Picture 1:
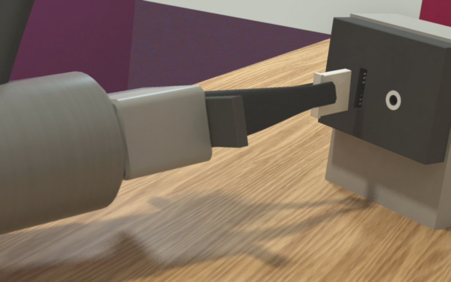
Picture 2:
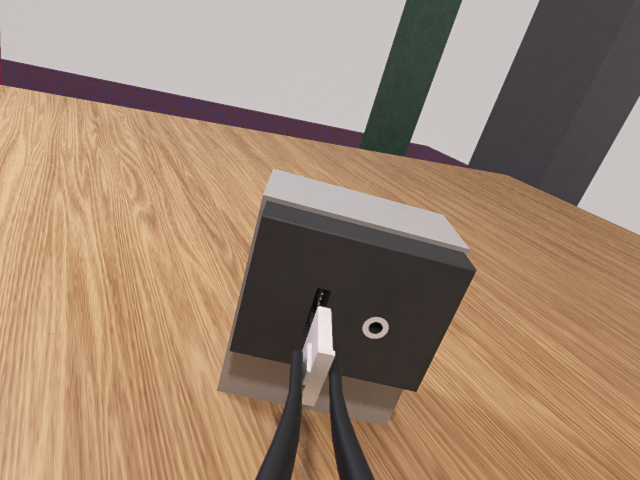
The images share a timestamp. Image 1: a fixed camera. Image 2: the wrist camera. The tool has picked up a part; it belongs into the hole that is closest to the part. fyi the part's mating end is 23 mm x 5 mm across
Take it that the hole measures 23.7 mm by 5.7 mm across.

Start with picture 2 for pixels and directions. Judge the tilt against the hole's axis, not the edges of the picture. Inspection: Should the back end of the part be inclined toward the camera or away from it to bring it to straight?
The back end should be inclined 5.5° toward the camera.

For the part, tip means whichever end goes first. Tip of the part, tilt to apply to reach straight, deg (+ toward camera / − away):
-5.5°

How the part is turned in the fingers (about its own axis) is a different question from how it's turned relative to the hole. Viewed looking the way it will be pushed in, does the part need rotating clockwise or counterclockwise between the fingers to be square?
counterclockwise
